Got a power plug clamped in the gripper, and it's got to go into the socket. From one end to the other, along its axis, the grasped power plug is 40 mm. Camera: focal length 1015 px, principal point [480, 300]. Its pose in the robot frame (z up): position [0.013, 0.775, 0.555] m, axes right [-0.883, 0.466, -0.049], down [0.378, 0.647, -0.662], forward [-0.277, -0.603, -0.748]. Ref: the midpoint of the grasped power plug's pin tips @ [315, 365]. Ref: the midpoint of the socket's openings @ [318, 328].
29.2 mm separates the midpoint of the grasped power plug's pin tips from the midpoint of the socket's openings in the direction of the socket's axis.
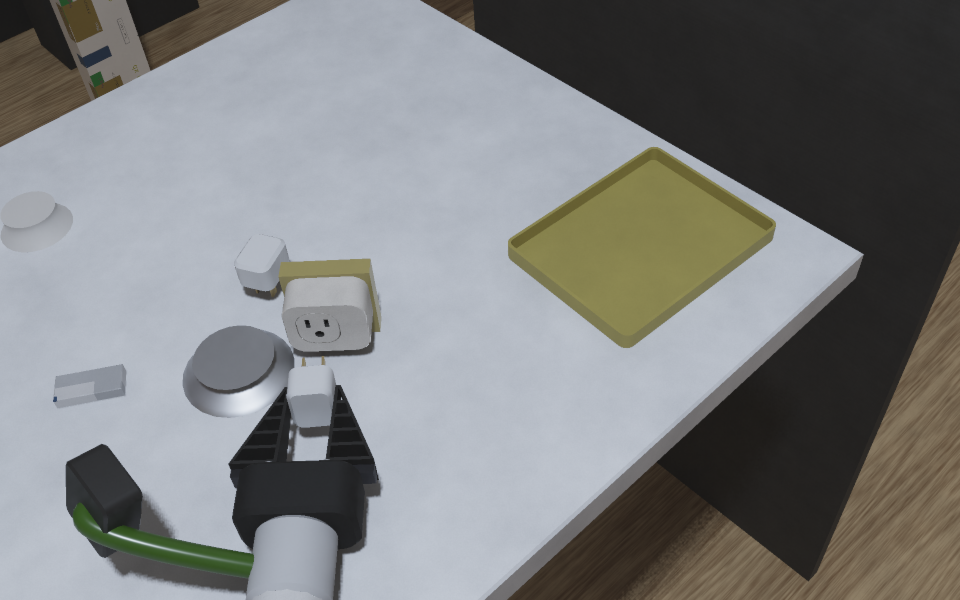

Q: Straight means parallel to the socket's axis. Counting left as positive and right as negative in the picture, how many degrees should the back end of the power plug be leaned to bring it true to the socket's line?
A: 2.2°
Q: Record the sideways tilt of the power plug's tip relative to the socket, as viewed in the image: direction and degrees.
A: Left, 2.2°
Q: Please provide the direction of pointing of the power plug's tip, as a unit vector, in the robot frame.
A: [-0.40, -0.91, -0.09]
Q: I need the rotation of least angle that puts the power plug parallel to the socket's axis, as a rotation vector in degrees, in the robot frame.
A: [-5, 2, -4]
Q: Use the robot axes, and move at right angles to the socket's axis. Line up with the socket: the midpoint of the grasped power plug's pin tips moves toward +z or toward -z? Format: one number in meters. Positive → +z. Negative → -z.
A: 0.0026
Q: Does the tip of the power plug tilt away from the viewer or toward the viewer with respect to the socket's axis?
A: Away
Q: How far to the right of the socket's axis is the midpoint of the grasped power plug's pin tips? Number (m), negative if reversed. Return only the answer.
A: 0.0009
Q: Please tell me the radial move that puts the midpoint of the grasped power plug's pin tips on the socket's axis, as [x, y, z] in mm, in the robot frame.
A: [0.3, -0.1, 2.6]
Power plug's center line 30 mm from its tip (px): [312, 399]
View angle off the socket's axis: 50.5°
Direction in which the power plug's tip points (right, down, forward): [-0.07, -0.68, 0.73]
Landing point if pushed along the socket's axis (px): [319, 330]
